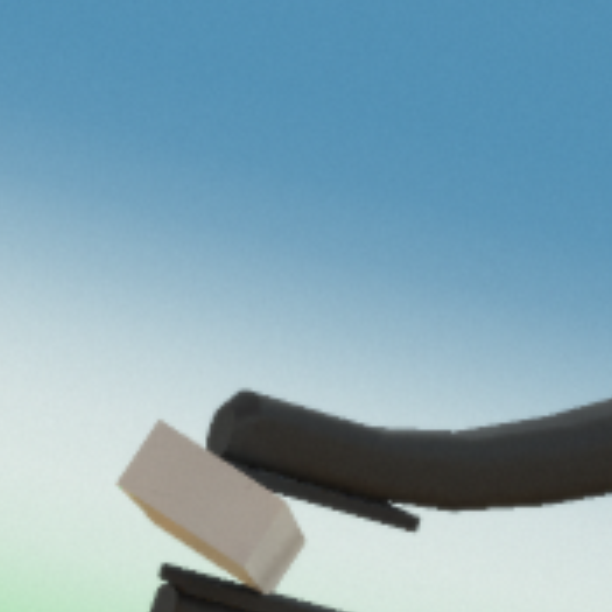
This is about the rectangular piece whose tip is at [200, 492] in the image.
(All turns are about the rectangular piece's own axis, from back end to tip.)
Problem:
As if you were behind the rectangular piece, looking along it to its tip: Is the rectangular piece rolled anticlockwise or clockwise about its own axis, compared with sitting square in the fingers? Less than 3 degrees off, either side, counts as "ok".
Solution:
anticlockwise
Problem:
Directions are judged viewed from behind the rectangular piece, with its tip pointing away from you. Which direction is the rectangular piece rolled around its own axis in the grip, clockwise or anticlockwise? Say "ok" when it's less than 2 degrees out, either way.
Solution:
anticlockwise
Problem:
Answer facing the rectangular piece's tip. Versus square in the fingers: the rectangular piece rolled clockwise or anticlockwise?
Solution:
clockwise
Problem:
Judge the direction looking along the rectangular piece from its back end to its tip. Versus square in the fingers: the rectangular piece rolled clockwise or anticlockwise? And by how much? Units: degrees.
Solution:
anticlockwise, 15 degrees
